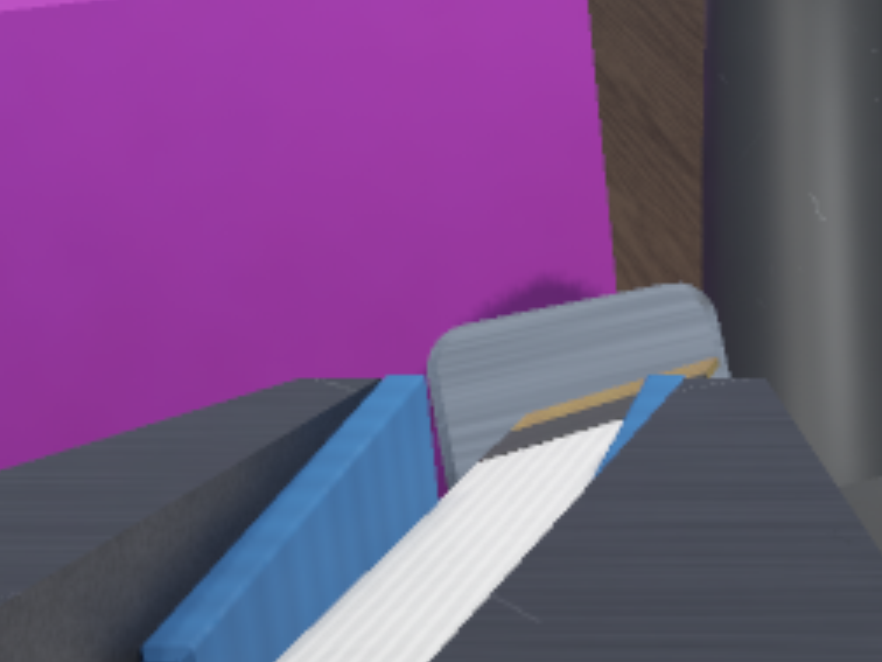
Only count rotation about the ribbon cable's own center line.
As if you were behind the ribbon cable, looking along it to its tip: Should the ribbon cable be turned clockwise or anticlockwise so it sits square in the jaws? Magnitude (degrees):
17° clockwise
